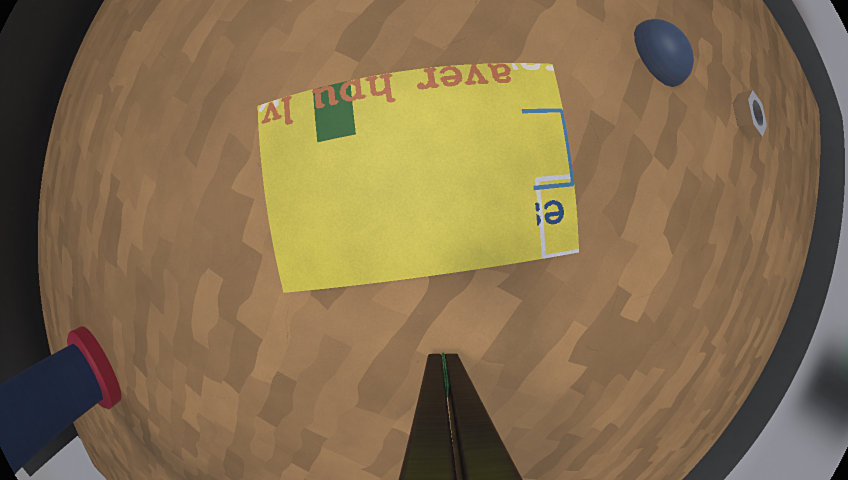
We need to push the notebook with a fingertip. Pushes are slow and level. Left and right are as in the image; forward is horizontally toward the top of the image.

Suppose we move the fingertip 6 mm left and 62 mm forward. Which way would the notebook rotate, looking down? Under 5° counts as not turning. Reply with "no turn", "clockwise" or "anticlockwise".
no turn

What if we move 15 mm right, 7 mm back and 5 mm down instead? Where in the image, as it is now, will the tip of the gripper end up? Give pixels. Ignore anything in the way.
[471, 363]
